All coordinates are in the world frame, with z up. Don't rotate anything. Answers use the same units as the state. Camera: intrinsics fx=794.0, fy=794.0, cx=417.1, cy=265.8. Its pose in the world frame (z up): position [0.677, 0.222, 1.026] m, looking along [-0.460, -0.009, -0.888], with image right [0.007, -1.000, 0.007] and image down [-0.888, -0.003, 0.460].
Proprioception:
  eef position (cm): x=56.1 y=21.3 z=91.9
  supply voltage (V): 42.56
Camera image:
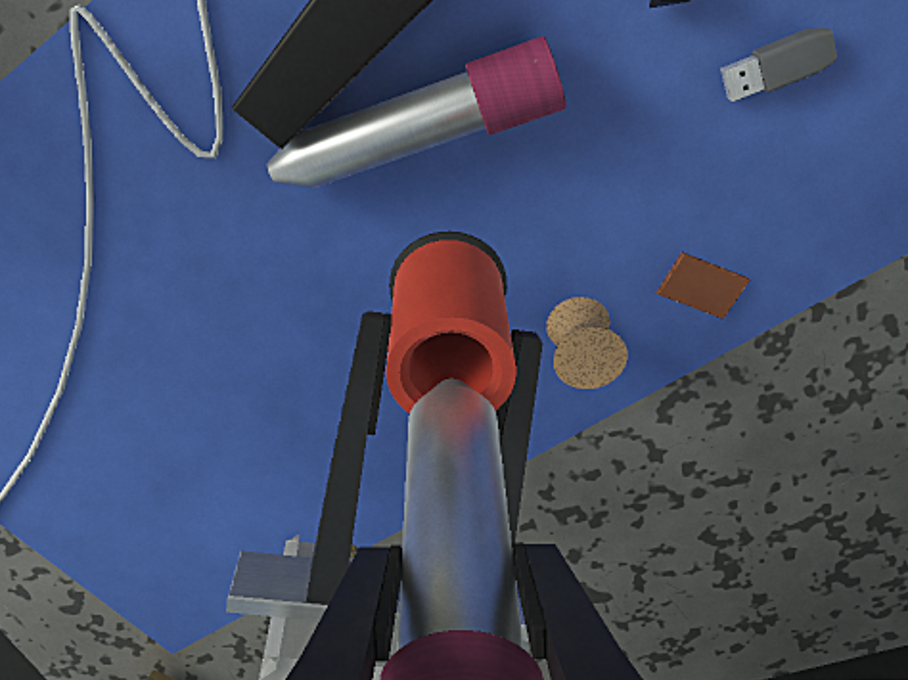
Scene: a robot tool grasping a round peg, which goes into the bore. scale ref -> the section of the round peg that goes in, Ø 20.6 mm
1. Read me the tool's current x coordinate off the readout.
56.1 cm

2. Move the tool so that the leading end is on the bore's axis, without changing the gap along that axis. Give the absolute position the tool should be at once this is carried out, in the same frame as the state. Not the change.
x=56.5 y=21.3 z=91.9

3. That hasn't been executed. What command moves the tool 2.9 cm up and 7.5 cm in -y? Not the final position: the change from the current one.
x=0.0 y=-7.5 z=2.9
